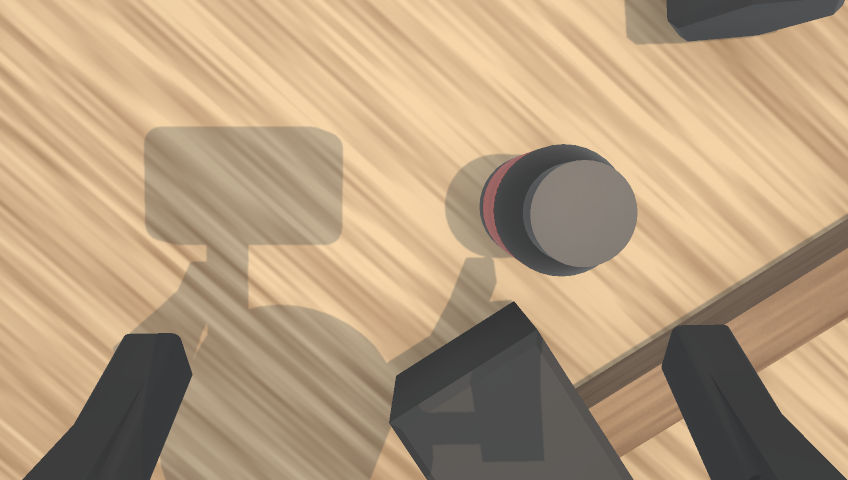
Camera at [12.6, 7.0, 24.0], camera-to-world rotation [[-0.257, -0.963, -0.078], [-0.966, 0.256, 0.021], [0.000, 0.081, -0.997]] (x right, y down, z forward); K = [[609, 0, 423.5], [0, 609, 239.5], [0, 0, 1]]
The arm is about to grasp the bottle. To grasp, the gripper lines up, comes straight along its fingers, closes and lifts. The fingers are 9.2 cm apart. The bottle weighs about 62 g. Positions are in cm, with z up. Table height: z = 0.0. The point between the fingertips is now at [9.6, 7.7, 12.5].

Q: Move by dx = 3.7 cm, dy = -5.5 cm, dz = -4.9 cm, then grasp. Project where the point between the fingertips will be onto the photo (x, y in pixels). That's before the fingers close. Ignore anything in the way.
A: [590, 119]

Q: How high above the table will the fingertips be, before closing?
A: 7.6 cm

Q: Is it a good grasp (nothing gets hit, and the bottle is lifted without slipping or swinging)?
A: No

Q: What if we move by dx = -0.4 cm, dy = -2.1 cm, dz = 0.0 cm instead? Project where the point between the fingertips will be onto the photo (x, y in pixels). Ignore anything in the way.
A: [534, 343]

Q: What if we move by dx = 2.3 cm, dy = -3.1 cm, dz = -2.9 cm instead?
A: [529, 194]

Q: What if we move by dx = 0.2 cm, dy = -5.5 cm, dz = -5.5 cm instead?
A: [612, 242]

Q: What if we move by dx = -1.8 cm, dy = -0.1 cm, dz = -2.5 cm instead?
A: [448, 395]

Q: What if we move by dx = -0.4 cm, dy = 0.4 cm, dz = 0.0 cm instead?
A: [412, 376]

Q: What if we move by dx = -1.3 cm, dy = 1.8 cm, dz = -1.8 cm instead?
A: [361, 406]
